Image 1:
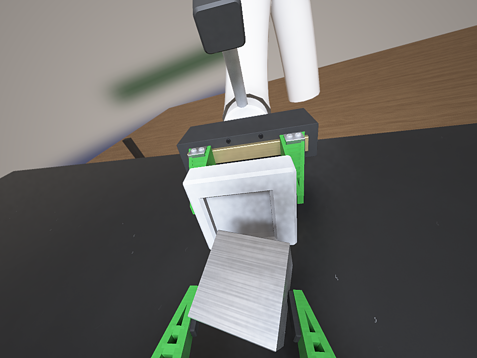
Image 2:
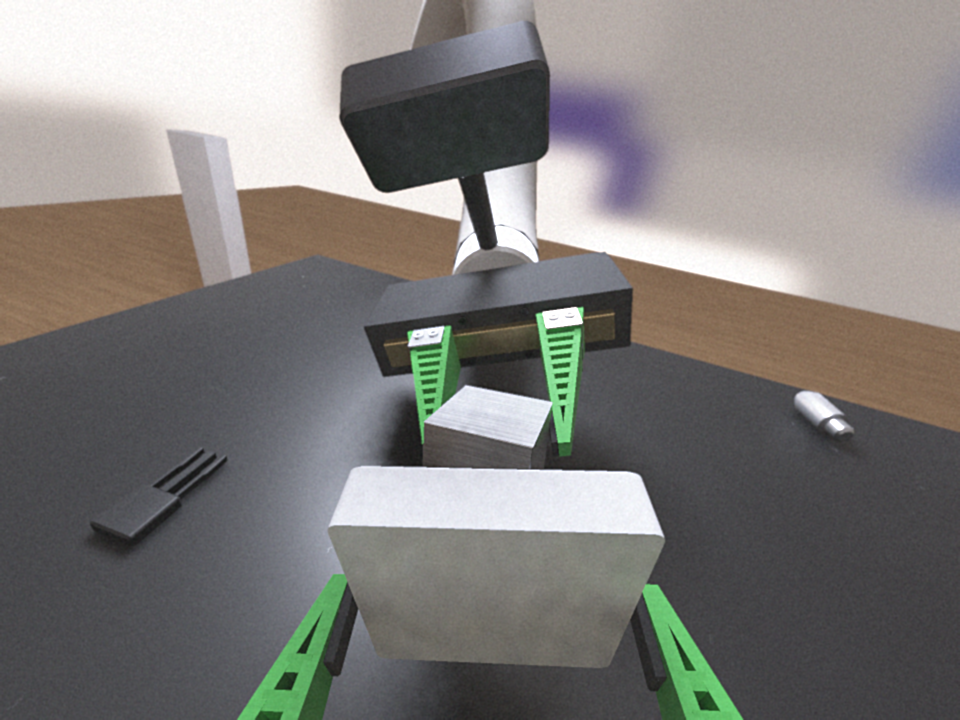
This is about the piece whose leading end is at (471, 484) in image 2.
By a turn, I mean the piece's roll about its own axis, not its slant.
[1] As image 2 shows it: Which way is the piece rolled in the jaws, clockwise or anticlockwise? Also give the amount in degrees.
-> 13 degrees clockwise
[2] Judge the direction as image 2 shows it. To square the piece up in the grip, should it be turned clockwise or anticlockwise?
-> anticlockwise
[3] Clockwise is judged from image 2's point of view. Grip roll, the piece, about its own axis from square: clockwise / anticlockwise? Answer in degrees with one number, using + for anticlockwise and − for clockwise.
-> -13
